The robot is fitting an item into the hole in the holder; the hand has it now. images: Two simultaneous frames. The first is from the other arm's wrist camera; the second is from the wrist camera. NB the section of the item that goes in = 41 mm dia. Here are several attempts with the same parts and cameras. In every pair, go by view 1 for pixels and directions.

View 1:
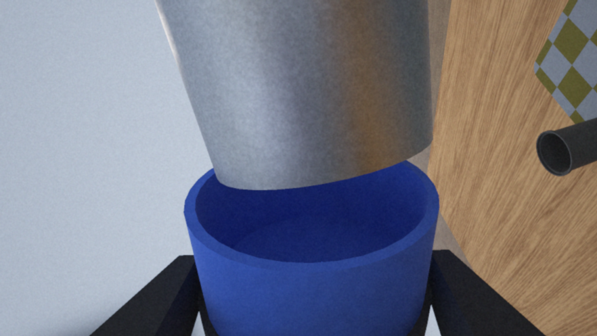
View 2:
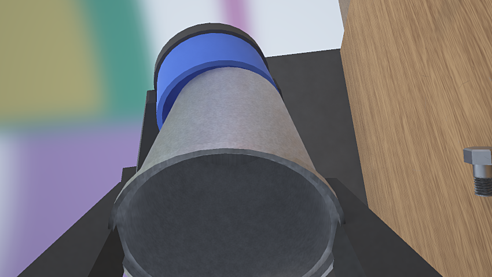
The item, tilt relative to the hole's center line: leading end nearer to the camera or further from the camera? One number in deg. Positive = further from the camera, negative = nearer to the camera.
-10
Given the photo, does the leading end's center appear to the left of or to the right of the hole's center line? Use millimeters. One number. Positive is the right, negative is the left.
2.3
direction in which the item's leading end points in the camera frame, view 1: [0.18, 0.93, 0.31]

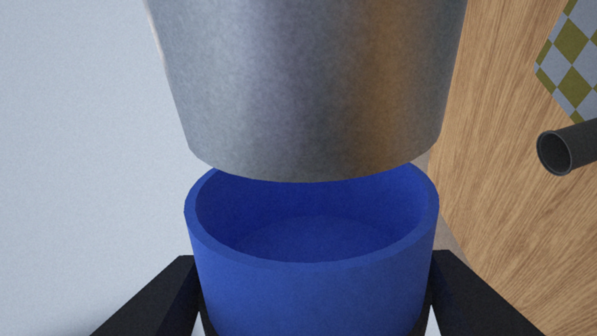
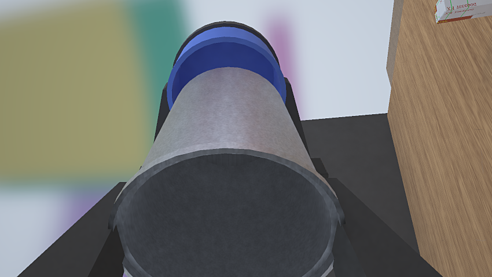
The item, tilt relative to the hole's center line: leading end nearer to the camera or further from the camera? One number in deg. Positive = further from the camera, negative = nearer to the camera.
3
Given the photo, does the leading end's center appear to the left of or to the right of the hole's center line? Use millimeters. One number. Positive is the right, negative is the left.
0.6
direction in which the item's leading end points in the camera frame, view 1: [0.03, 0.85, 0.52]

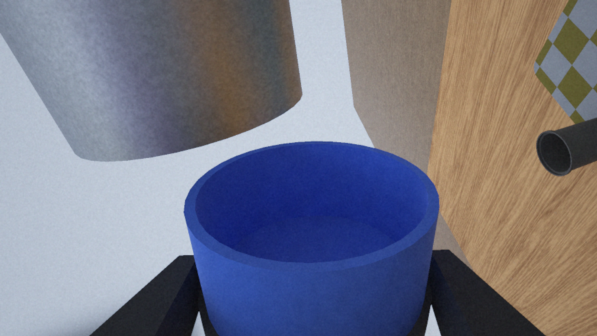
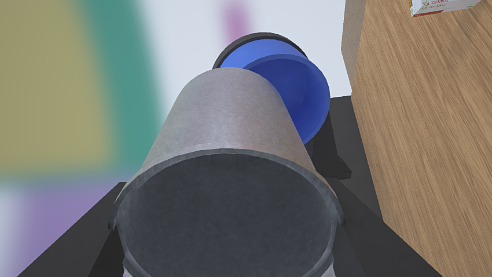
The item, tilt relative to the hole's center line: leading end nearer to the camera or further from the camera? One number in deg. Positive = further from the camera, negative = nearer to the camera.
-2
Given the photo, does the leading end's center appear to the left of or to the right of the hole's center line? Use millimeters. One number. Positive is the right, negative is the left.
-20.3
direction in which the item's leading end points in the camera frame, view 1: [0.16, 0.87, 0.47]
